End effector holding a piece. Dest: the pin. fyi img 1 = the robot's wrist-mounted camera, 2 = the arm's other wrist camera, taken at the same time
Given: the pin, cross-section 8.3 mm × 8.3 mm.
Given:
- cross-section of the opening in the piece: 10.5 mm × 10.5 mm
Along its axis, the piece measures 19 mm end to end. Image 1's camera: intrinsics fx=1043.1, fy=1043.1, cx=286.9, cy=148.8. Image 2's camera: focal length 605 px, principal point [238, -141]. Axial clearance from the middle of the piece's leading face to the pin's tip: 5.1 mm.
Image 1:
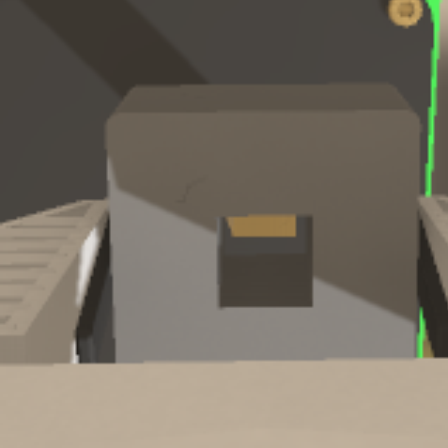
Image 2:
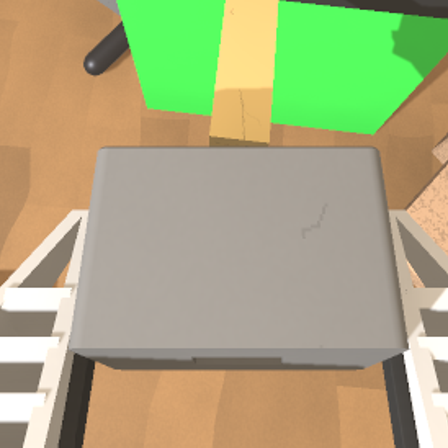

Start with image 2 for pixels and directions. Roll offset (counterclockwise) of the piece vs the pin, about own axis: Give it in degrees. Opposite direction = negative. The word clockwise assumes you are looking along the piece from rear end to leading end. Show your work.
Across its leading end, its midline runs from [116, 185] to [360, 185]
Matched to the pin, that would run from [116, 184] to [359, 187]
So it's rolled about 3° counterclockwise
Final answer: +3
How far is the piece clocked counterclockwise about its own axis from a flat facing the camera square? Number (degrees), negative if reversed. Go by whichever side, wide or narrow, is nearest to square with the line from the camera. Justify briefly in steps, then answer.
Across its leading end, its midline runs from [116, 185] to [360, 185]
Square to the camera, that would run from [116, 185] to [360, 185]
So it's rolled about 0°
Final answer: 0
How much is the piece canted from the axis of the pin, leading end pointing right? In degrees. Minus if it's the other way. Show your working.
Leading end at [238, 185]
10 mm back along its center line: [238, 272]
If it were straight, that would be at [230, 273]
The difference has a component of 7.7 px right
At about 7.89 px/mm, that's 7.7 / 7.89 = 1.0 mm
Its rear end leans asin(1.0 / 10) = 6° that way, so its leading end points left
Final answer: -6
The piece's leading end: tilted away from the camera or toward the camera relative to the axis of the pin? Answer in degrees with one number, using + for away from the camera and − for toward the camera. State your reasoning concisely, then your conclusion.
If it were straight, the piece would be seen about 81° from end-on
It's seen about 75° from end-on
Its rear end leans 81 - 75 = 6° toward the camera, so its leading end points away from the camera
Final answer: +6
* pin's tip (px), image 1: [265, 205]
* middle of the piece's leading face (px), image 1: [264, 214]
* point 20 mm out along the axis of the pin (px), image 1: [283, 236]
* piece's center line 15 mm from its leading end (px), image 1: [264, 251]
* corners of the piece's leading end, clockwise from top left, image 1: [126, 85], [398, 82], [394, 336], [137, 340]
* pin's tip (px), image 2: [238, 146]
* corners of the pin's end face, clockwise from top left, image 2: [209, 135], [269, 143], [264, 155], [209, 149]
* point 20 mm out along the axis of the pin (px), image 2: [221, 321]
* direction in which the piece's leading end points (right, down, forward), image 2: [0.00, -0.73, 0.68]
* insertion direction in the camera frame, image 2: [0.10, -0.79, 0.60]
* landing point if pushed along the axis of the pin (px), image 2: [242, 146]
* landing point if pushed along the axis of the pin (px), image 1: [260, 207]
